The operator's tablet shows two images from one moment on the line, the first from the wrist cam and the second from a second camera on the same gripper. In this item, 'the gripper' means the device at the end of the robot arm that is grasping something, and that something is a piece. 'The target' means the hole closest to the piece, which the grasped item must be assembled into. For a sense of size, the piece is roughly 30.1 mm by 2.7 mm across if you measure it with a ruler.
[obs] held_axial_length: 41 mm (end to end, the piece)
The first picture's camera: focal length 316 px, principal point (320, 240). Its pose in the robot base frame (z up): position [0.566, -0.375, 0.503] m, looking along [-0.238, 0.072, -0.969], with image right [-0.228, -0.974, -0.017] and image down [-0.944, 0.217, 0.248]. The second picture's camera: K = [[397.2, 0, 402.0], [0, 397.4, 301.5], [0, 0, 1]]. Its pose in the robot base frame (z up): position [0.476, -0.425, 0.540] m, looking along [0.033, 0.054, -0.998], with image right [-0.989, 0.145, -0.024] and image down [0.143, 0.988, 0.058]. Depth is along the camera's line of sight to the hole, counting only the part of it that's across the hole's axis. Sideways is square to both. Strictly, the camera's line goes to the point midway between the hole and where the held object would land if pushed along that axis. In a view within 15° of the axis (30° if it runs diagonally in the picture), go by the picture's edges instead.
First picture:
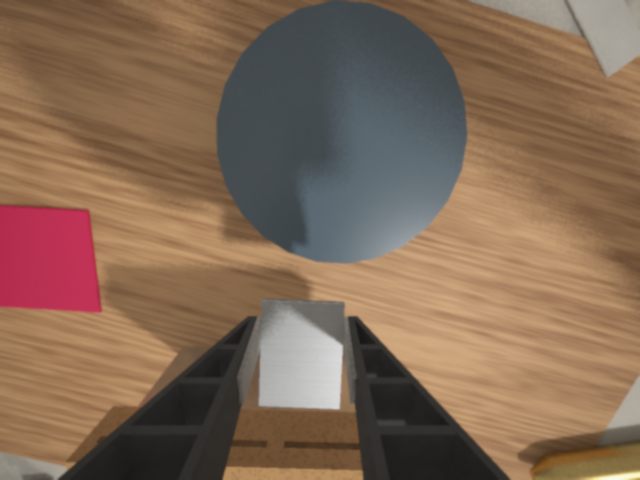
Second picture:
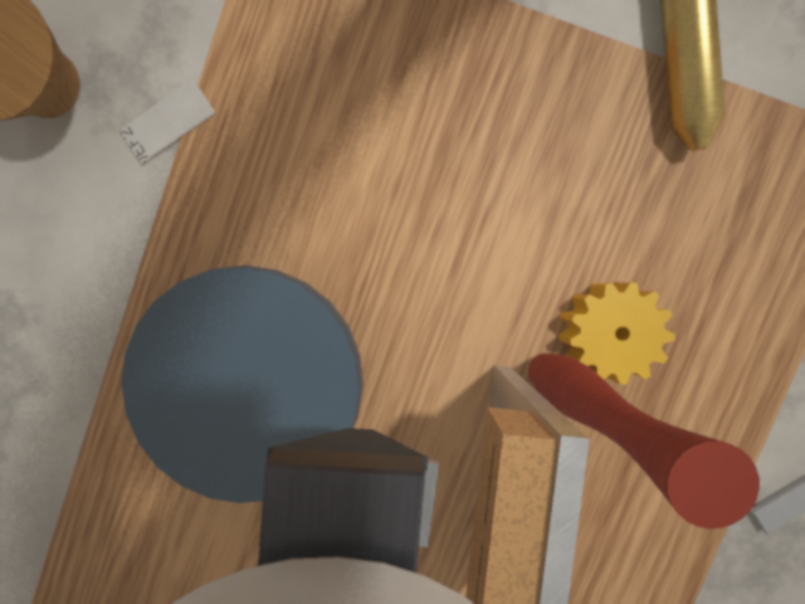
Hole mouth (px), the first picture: (322, 445)
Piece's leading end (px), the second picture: (433, 504)
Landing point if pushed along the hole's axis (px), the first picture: (299, 446)
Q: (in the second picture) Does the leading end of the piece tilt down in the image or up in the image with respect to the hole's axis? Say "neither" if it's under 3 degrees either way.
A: Down
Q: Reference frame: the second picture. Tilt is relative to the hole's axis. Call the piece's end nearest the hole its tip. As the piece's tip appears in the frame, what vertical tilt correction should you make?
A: Tip tilted up
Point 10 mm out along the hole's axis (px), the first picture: (322, 424)
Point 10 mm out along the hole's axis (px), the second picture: (461, 481)
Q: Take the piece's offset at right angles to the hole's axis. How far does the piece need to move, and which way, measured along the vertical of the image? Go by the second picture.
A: 8.1 mm toward the top
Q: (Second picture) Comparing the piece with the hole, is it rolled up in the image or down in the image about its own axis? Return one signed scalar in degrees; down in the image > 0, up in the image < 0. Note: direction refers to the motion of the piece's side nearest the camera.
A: -1
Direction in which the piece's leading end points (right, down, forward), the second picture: [0.98, 0.13, -0.16]
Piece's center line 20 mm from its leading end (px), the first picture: (301, 355)
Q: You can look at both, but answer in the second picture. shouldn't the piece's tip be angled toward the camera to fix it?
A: no
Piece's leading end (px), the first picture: (299, 405)
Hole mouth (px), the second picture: (489, 485)
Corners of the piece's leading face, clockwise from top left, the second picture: (439, 461), (428, 542), (427, 547), (438, 464)
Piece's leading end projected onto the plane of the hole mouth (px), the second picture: (487, 510)
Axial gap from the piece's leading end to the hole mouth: 19.0 mm
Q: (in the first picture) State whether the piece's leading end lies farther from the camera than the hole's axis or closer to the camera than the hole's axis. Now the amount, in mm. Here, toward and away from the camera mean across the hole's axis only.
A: 0.3 mm closer
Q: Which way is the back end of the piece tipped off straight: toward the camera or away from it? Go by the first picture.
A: The back end is tipped away from the camera.
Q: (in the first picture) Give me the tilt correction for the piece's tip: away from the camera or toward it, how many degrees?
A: Away from the camera, 8°
